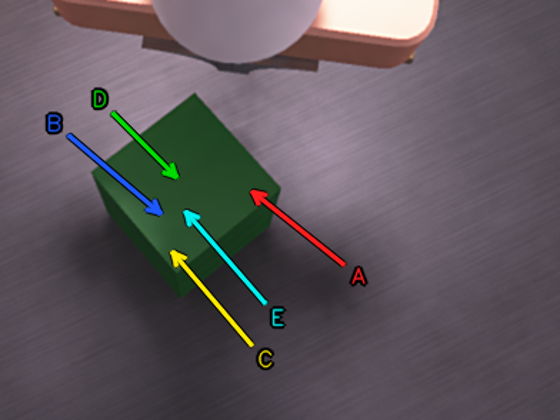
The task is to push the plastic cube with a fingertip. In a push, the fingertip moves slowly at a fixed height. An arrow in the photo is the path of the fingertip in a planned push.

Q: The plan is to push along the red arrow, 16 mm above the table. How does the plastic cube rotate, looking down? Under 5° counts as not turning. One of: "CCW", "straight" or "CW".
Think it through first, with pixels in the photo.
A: The push goes from (343, 264) to (253, 192).
In the photo, it goes mostly left.
The center of mass is at (187, 200). Projected to the push's height, it's at (187, 208).
The push's line passes above the center of mass.
Pushing left, above the center of mass, turns it counterclockwise.
Answer: CCW
